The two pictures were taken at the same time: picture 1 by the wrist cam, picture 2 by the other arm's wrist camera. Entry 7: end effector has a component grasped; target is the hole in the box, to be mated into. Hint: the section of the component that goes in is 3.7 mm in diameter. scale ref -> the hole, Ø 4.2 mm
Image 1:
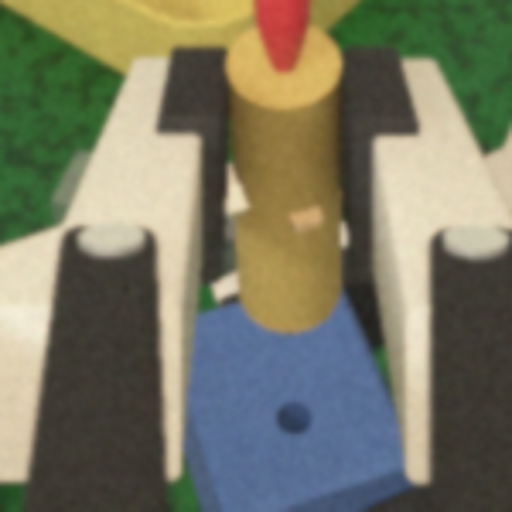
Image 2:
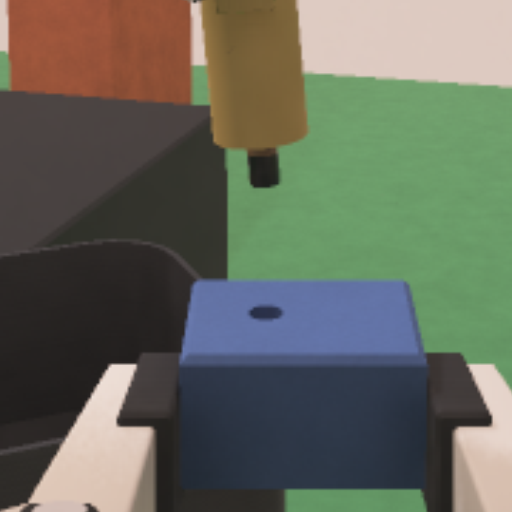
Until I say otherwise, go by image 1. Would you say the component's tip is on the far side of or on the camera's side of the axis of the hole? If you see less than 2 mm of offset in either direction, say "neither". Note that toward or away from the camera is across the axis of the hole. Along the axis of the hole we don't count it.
neither

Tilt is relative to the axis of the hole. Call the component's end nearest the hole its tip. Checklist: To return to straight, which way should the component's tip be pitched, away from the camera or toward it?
The tip should be pitched 5° toward the camera.

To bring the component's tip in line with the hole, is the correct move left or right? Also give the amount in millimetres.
0.0 mm
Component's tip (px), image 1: (290, 319)
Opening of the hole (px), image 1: (294, 417)
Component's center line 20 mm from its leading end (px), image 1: (287, 200)
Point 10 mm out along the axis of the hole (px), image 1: (291, 358)
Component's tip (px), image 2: (265, 183)
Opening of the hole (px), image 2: (266, 312)
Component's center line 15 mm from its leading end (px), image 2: (253, 59)
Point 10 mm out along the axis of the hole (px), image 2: (265, 233)
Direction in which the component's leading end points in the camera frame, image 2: [0.09, 0.98, 0.15]
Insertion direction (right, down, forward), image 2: [0.00, 0.99, 0.17]
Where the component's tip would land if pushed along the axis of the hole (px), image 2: (265, 312)
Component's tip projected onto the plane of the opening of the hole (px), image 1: (294, 418)
